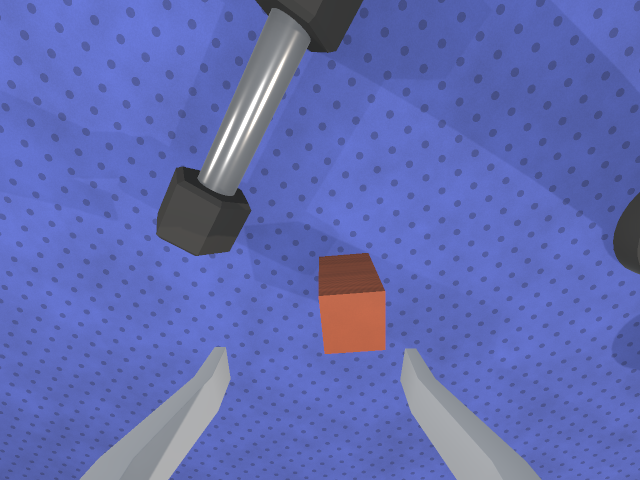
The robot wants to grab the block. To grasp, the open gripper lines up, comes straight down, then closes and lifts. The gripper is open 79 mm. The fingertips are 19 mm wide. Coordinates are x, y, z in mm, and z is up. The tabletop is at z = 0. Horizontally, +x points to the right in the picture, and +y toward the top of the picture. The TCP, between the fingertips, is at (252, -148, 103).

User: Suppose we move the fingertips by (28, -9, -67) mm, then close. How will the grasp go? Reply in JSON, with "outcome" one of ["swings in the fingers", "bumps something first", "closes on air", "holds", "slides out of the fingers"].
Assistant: {"outcome": "holds"}

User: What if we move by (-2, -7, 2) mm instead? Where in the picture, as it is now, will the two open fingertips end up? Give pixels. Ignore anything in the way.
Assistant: (225, 378) and (398, 379)

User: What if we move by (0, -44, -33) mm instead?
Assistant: (254, 376) and (379, 377)

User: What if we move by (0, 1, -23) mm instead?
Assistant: (242, 328) and (389, 329)

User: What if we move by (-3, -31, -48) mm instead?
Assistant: (254, 341) and (372, 342)
